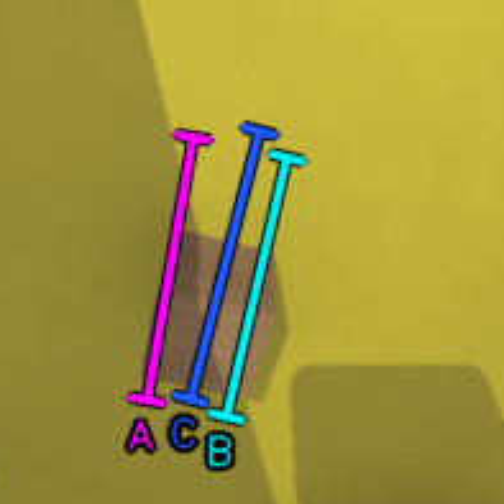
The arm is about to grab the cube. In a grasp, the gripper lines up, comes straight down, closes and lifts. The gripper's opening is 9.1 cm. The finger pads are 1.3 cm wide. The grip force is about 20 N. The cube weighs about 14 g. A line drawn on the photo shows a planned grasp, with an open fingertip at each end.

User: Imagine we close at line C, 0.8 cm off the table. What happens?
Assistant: It's held firmly, and lifts cleanly.
